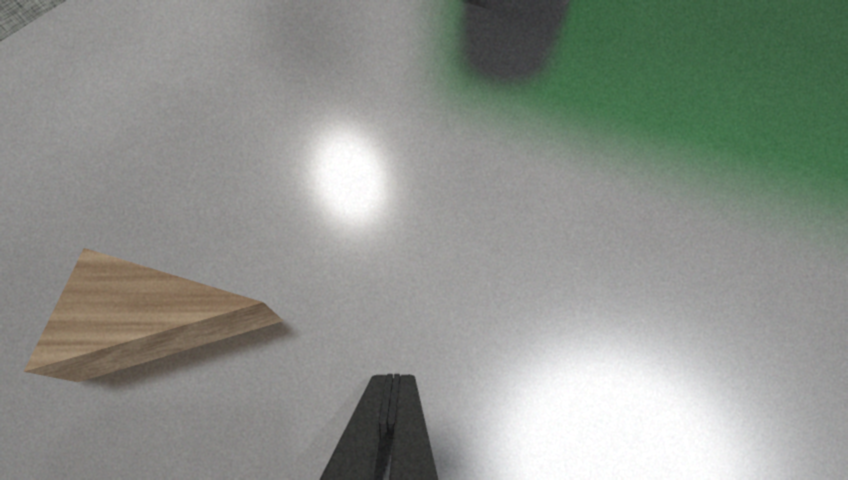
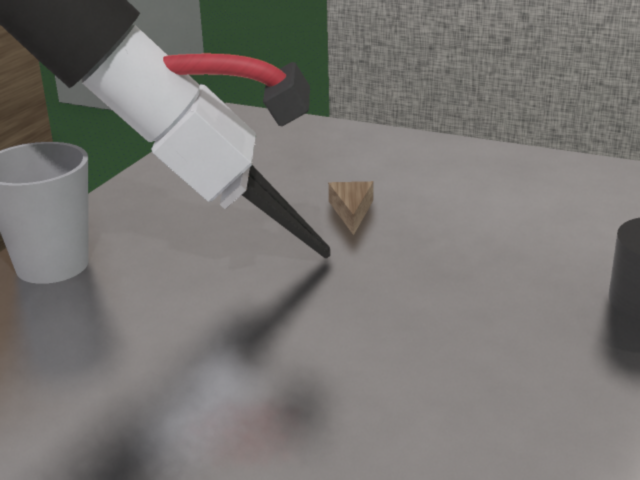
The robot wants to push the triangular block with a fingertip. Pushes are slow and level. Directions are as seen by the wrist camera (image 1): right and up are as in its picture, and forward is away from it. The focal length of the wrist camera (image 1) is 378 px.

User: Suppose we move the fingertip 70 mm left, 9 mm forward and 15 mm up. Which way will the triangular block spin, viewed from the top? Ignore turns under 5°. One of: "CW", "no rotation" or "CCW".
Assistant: CCW

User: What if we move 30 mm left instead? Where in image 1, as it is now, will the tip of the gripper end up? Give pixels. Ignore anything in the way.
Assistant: [296, 380]

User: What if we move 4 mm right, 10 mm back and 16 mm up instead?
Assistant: [405, 335]
